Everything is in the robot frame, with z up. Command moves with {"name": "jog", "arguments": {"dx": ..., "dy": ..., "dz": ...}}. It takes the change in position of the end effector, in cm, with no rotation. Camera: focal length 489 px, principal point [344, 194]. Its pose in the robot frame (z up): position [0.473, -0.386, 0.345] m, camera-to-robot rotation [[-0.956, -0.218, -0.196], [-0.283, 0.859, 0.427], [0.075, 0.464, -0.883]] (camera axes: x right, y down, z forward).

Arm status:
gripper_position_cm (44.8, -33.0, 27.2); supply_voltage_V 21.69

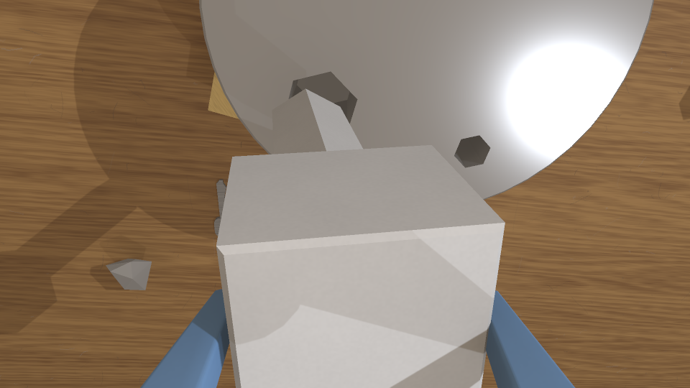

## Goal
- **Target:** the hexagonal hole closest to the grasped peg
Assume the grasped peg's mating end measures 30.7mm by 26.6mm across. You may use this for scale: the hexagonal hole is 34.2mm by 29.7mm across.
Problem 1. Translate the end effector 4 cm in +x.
{"name": "jog", "arguments": {"dx": 4.0, "dy": 0.0, "dz": 0.0}}
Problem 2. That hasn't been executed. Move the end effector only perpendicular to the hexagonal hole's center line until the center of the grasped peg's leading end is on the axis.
{"name": "jog", "arguments": {"dx": -0.4, "dy": 0.0, "dz": 0.0}}
